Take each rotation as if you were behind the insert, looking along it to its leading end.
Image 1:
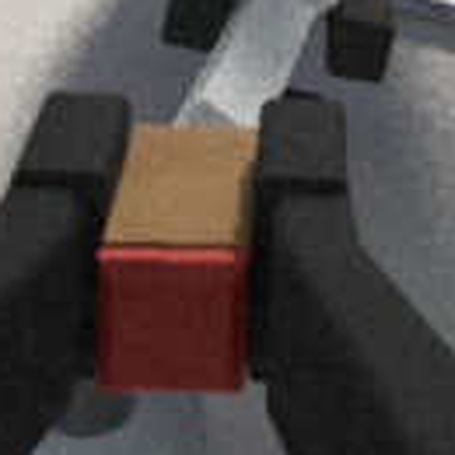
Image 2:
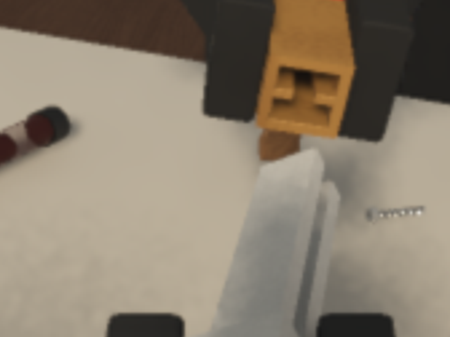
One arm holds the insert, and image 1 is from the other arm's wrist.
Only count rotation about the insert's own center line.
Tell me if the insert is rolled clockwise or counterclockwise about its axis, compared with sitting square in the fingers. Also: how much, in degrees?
26 deg counterclockwise
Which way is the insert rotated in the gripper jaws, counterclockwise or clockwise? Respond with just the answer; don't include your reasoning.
Counterclockwise
